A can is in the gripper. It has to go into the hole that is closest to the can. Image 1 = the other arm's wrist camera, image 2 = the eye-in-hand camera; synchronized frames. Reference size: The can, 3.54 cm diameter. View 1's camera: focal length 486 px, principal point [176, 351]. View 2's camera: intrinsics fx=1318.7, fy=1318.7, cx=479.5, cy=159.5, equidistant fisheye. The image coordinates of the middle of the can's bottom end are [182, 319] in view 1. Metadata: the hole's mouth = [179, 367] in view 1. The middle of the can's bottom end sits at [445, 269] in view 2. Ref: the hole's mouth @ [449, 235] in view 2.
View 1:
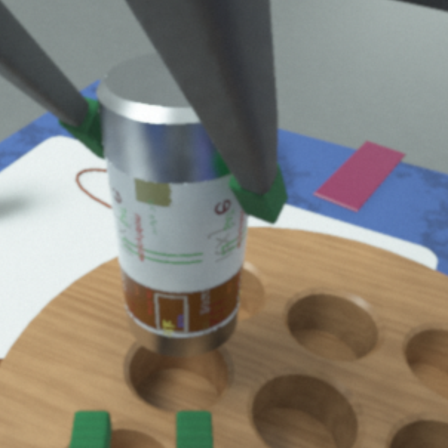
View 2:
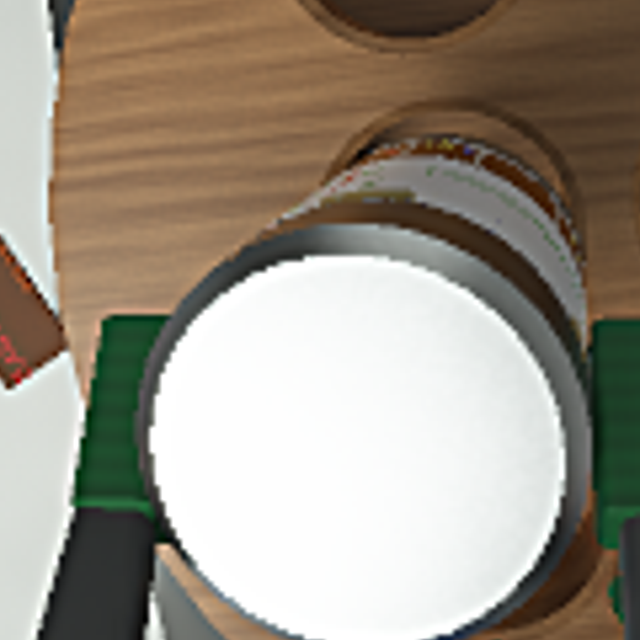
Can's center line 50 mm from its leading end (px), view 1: [180, 177]
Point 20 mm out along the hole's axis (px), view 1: [181, 330]
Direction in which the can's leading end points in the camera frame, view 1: [0.02, 0.66, 0.75]
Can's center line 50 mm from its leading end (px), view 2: [393, 376]
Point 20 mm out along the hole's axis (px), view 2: [446, 261]
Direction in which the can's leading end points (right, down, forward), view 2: [0.07, -0.12, 0.99]
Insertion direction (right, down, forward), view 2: [0.00, -0.11, 0.99]
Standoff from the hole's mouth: 25.3 mm
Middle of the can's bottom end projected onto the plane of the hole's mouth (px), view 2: [449, 236]
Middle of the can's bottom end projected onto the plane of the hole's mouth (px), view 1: [178, 367]

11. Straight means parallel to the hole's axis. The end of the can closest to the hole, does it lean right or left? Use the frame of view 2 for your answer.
It leans right.

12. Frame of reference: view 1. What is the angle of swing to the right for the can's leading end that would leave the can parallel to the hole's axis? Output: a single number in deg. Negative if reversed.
-4

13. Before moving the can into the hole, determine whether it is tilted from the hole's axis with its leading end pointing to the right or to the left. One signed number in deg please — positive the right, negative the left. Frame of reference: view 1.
+4
